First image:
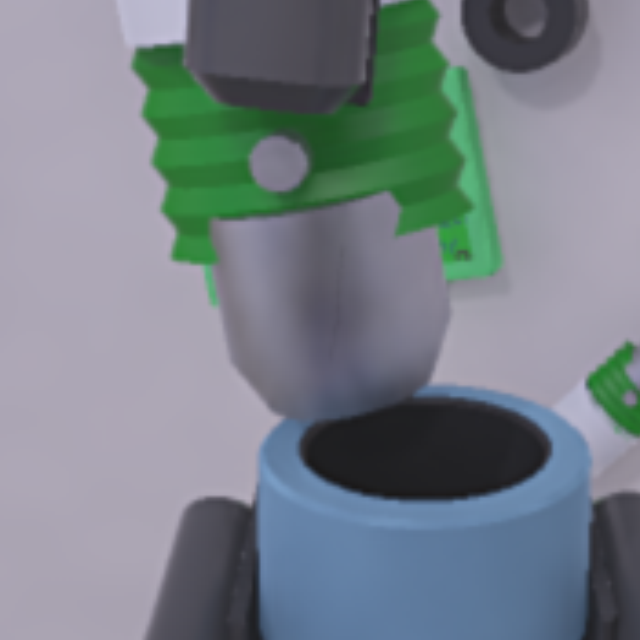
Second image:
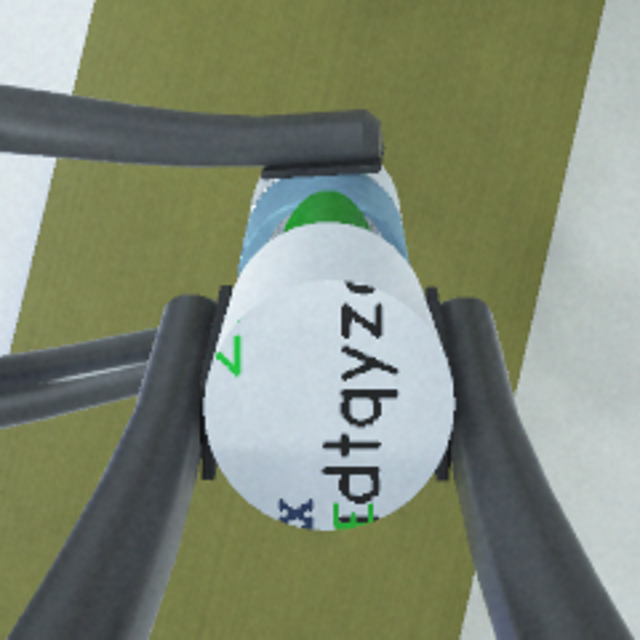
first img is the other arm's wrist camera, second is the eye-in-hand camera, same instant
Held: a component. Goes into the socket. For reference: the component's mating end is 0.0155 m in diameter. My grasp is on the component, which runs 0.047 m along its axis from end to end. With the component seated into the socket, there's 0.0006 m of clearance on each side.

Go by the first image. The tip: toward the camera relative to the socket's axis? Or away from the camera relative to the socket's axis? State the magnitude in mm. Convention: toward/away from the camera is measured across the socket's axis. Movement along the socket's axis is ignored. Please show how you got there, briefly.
The first image: tip at (351, 386), socket at (425, 443)
The second image: tip at (325, 256), socket at (324, 279)
Let g be the gap along the axis, d the offset away from the first image's camera, and s the offset to the right in the first image
s ≈ -5.2 mm
In the first image it looks 3.8 mm out along the axis: 0.91 g + 0.4 d + 0.01 s = 3.8
In the second image it looks 0.1 mm across the axis (right is positive): 0.99 d + 0.14 s = 0.1
Solving: g = 3.9 mm, d = 0.8 mm
=> 0.8 mm away
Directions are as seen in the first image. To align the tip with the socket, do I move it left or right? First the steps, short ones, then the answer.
Tip at (351, 386), socket at (425, 443)
Gap along the axis ≈ 3.9 mm
Pushed straight in, it lands at (351, 439)
Its miss has a component of 74.4 px left
Scale that way ≈ 14.39 px/mm
Offset = 74.4 / 14.39 = 5.2 mm
=> Right
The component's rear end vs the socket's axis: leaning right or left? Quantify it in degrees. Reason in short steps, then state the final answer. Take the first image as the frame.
Tip at (351, 386)
10 mm back along its center line: (324, 247)
If it were straight, that would be at (351, 245)
The difference has a component of 27.1 px left
At about 14.71 px/mm, that's 27.1 / 14.71 = 1.8 mm
Its rear end leans asin(1.8 / 10) = 10° that way, so its tip points right
=> 10° left
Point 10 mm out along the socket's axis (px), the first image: (427, 304)
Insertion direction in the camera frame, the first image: [-0.02, 0.99, 0.16]
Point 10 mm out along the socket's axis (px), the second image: (323, 317)
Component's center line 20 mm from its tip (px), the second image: (327, 303)
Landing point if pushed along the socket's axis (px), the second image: (326, 243)
